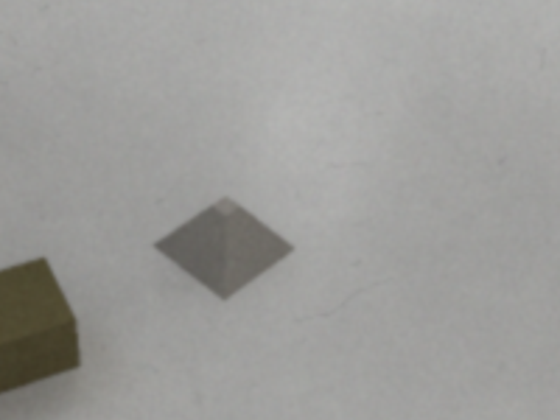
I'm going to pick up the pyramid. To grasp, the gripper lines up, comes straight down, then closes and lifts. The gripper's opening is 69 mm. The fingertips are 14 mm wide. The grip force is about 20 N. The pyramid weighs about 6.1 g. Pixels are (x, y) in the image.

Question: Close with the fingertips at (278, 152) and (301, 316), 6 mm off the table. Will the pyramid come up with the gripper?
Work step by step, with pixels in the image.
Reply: Way in: clear.
The fingers overlap it by 3 mm from their tips.
They meet a corner or a slope.
That's too steep for friction to hold.
Answer: No.
